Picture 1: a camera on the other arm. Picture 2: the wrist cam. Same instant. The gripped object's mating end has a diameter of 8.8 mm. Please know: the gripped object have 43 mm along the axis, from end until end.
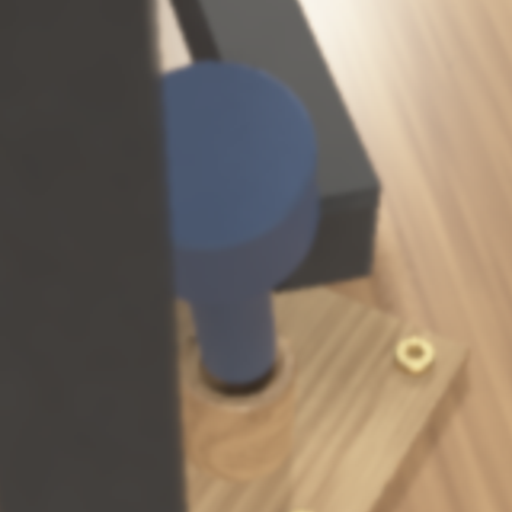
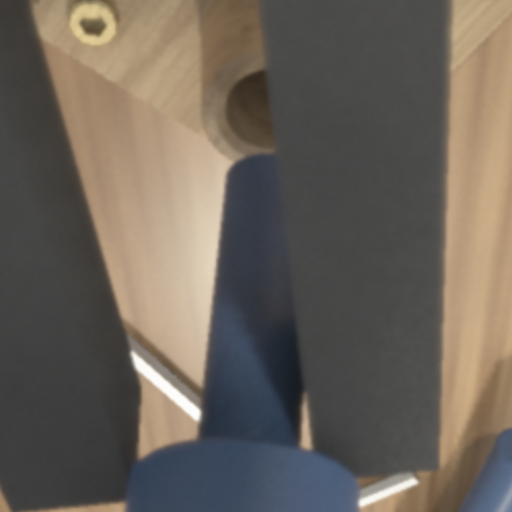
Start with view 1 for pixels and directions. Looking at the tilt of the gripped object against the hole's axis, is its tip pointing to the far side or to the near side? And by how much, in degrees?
Far side, 16°
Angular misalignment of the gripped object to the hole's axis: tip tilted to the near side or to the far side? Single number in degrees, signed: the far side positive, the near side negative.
16
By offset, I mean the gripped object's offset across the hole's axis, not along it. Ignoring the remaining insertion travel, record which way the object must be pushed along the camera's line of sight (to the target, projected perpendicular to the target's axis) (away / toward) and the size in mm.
Away, 3.2 mm
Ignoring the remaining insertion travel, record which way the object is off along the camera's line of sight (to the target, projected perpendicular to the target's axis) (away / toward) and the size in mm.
Toward, 3.2 mm
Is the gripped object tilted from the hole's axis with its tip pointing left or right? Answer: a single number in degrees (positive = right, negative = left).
4
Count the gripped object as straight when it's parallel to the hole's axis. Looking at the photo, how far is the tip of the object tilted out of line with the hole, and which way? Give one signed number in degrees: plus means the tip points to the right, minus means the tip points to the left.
4°
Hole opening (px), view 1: (237, 361)
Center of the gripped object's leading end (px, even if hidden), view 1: (238, 348)
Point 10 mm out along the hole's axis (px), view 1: (238, 305)
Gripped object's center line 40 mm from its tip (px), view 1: (210, 169)
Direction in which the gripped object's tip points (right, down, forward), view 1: [0.13, 0.36, 0.92]
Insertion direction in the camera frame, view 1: [0.05, 0.60, 0.80]
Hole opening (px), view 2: (272, 115)
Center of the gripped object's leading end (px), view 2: (271, 179)
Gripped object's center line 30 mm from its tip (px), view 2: (247, 466)
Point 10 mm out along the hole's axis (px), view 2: (277, 176)
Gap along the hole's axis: 6.2 mm
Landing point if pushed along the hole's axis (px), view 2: (268, 141)
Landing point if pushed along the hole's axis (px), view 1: (238, 382)
